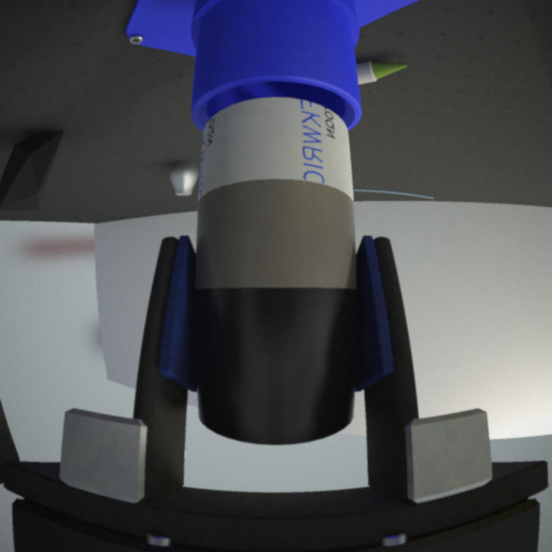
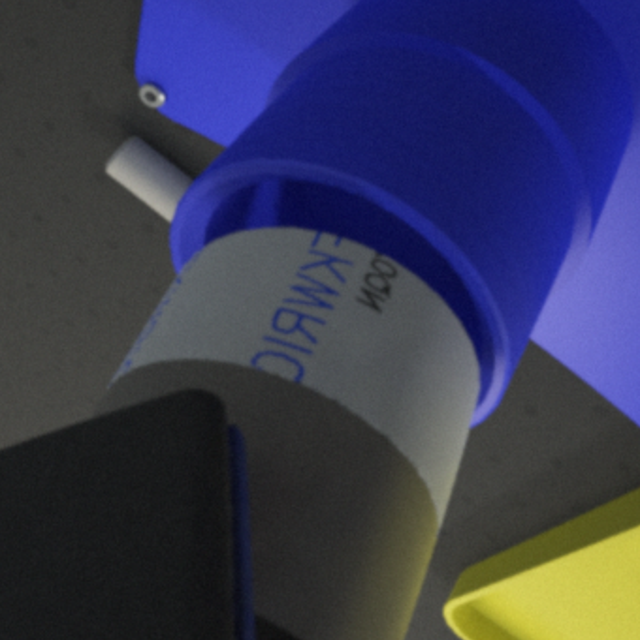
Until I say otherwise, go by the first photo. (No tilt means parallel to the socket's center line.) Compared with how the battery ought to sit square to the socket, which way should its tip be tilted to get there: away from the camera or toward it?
Toward it

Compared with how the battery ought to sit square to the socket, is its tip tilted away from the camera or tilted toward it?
Away from the camera

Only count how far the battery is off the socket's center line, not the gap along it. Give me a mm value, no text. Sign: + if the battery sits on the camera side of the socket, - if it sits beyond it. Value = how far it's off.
2.0

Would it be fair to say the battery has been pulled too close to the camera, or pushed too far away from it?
pulled
